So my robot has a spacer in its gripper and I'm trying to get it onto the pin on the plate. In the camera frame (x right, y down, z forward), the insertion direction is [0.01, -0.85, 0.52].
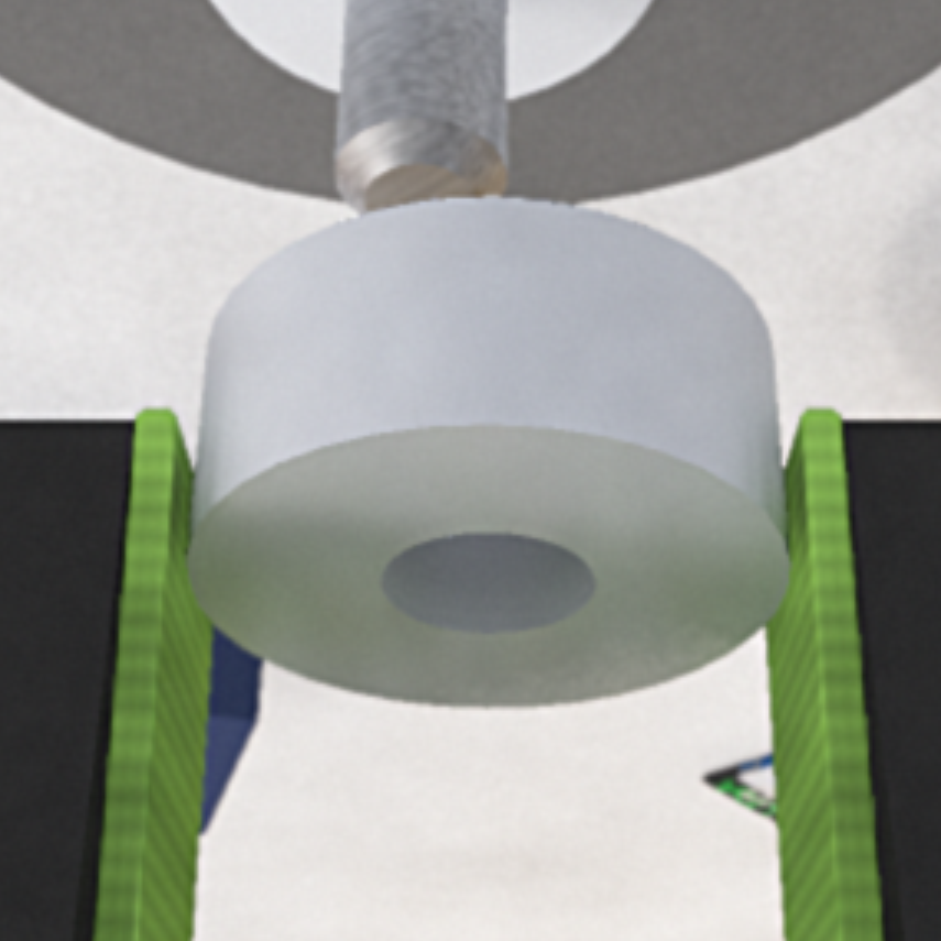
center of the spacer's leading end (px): (490, 371)
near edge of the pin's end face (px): (419, 164)
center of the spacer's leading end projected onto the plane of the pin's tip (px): (491, 198)
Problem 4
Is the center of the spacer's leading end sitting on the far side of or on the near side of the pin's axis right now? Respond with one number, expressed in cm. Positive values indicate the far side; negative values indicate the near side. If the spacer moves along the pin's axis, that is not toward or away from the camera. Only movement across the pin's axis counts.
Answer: -0.03
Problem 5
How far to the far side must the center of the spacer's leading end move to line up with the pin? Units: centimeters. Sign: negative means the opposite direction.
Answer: 0.03
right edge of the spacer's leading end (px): (770, 377)
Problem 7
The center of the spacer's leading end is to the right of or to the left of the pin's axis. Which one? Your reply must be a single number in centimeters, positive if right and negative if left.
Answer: 0.32
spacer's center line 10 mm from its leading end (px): (488, 583)
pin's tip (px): (419, 201)
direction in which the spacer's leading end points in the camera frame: [0.01, -0.87, 0.49]
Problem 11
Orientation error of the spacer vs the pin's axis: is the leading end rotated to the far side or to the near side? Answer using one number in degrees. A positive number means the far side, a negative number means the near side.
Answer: -2
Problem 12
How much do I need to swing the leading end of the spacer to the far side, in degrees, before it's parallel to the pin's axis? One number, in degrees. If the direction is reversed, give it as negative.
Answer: 2
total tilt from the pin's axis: 2 deg
